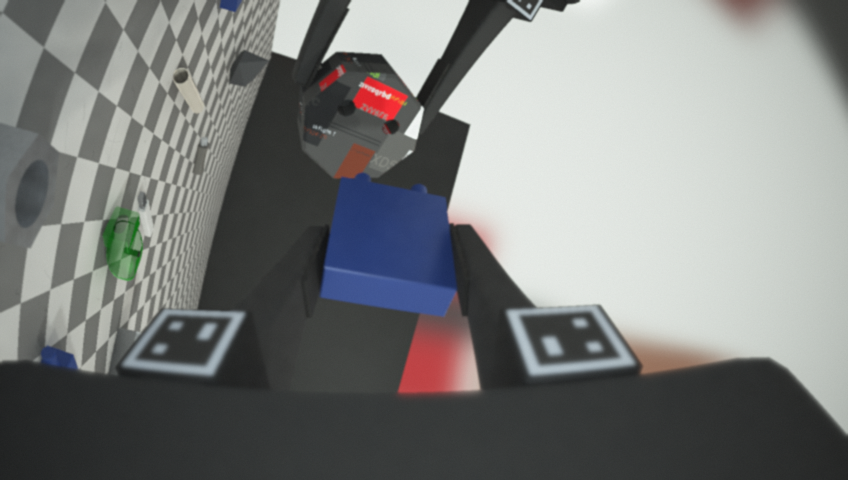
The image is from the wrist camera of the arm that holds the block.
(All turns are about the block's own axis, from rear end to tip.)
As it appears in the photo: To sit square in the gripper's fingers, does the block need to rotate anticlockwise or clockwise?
anticlockwise

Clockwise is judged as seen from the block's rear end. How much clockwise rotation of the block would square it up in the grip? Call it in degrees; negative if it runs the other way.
-15

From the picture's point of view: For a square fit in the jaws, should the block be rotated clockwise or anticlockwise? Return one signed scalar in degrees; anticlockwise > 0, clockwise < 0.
15
